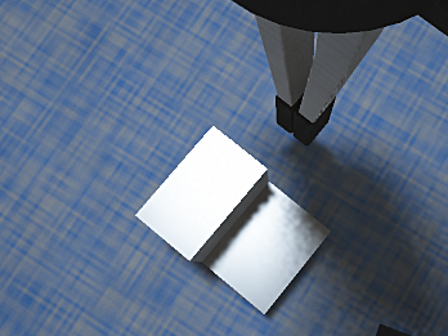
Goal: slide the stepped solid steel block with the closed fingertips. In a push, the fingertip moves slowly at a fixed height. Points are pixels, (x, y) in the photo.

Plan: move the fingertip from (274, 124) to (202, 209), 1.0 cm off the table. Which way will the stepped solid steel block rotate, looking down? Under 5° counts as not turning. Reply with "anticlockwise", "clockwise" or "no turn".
anticlockwise
